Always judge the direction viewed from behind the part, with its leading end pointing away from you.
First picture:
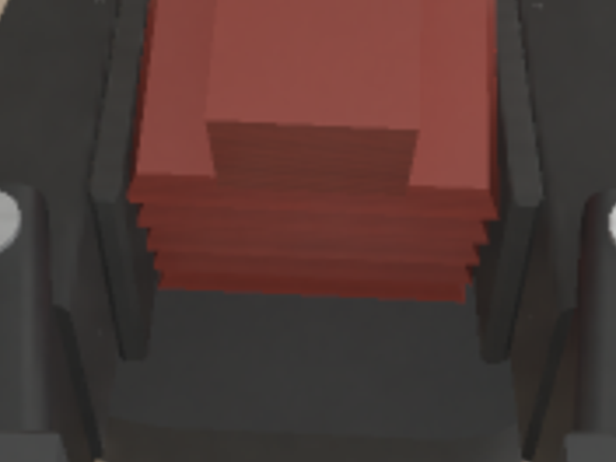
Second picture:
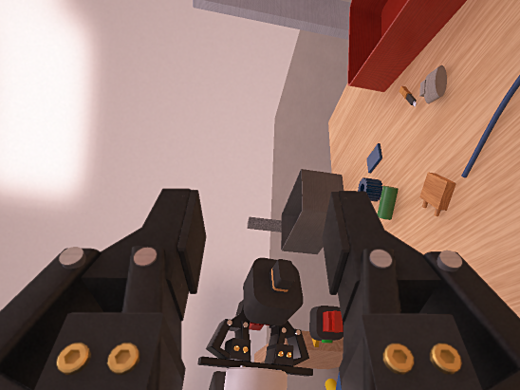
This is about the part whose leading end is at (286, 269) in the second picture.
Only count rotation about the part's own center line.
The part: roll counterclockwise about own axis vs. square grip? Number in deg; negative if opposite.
-2
